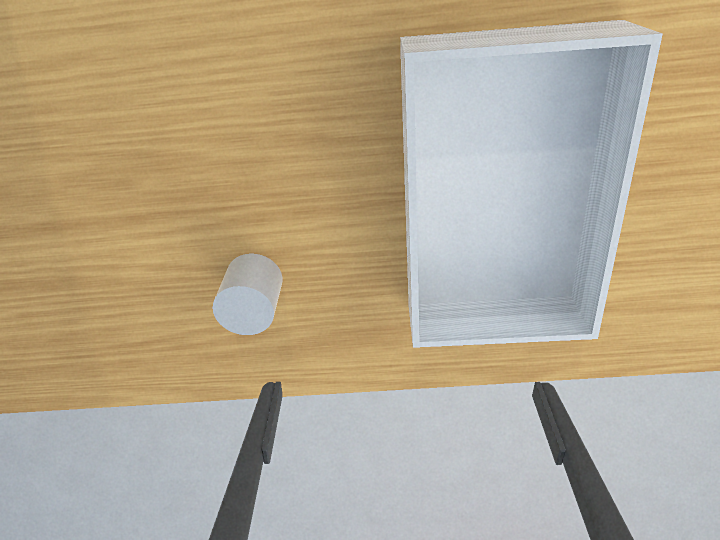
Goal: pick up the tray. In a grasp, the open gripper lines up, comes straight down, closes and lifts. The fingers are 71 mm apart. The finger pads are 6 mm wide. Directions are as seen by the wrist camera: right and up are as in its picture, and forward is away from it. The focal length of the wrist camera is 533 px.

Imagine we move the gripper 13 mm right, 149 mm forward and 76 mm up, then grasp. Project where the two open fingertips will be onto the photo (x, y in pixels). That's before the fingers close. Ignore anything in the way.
(344, 195) and (470, 194)

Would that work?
Yes

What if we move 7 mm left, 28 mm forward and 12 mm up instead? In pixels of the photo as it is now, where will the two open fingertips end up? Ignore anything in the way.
(273, 332) and (485, 332)

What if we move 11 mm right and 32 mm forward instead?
(326, 367) and (533, 367)

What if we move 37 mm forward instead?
(297, 365) and (499, 365)

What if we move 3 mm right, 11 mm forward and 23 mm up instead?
(296, 305) and (529, 305)
